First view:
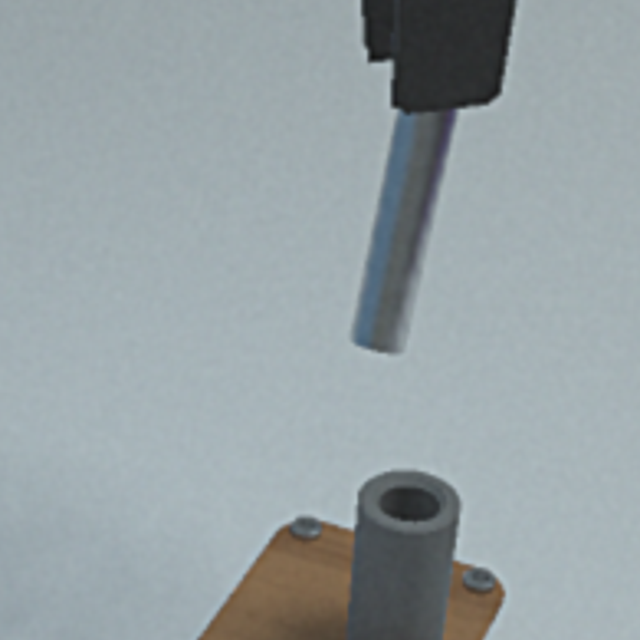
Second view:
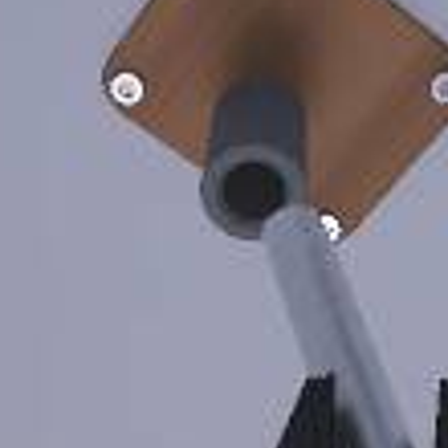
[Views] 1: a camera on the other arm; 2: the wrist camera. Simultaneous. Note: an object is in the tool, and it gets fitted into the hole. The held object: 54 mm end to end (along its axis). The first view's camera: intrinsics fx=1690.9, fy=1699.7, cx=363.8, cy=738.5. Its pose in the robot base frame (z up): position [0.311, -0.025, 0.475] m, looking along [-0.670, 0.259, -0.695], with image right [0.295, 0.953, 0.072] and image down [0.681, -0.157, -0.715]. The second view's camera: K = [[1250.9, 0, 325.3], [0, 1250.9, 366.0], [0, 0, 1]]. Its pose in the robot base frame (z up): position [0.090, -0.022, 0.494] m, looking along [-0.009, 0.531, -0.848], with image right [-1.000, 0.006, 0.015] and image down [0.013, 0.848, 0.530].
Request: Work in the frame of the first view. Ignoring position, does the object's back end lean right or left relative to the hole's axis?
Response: right

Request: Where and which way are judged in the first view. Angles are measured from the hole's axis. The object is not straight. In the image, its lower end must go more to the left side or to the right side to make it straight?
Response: right

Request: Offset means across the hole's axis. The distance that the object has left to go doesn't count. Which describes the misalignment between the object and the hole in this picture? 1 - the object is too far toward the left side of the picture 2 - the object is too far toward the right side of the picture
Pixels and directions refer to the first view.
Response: 1

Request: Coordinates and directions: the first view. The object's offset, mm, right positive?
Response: -7.7 mm

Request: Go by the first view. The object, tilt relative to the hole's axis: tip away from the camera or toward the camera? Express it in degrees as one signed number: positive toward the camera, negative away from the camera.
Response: 17

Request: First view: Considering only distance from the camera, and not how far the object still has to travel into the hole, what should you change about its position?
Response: Move it closer to the camera

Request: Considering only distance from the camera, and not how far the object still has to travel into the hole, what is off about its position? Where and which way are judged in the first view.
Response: It is too far from the camera
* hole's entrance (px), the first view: (409, 499)
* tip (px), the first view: (377, 344)
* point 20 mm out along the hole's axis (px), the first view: (421, 395)
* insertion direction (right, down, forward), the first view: [-0.07, 0.71, 0.70]
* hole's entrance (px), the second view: (253, 194)
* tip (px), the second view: (293, 231)
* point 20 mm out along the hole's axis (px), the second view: (249, 250)
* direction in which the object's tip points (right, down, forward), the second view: [-0.25, -0.69, 0.68]
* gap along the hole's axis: 25.6 mm
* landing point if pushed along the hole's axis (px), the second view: (294, 160)
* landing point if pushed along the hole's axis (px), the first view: (365, 479)
